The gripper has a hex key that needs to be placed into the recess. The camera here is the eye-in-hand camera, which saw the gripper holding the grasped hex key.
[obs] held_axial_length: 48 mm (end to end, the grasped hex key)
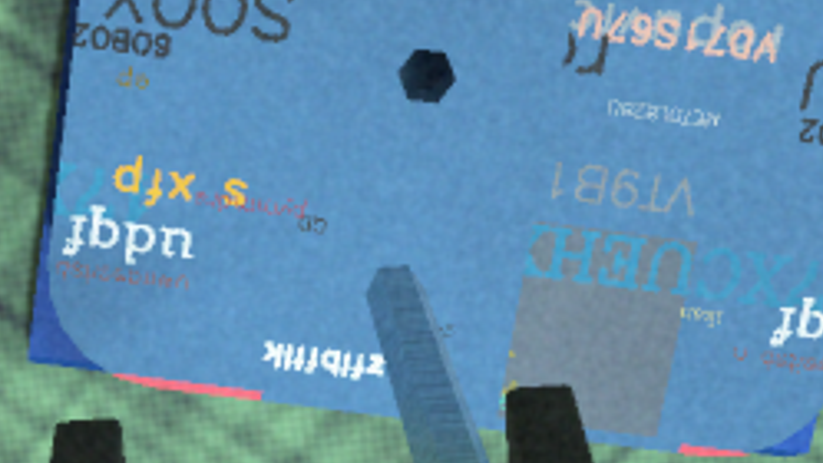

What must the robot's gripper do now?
Twist the hex key 13° clockwise, as seen from its tail end. Move the hex key 3.9 mm to the right and 8.6 mm toward the top of the picture. Then guide it straight in.

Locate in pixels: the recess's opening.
(426, 76)

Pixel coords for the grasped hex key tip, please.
(394, 290)

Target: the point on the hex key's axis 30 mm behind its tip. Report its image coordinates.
(444, 443)

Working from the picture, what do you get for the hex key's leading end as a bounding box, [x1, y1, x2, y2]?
[366, 264, 422, 315]

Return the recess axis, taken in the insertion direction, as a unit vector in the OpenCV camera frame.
[0.00, -0.36, 0.93]

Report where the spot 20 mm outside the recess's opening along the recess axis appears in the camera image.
(457, 141)

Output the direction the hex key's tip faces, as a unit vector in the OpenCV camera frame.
[0.00, -0.34, 0.94]

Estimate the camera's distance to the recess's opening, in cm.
18.1 cm

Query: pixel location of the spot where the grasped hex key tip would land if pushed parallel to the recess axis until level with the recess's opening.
(366, 198)
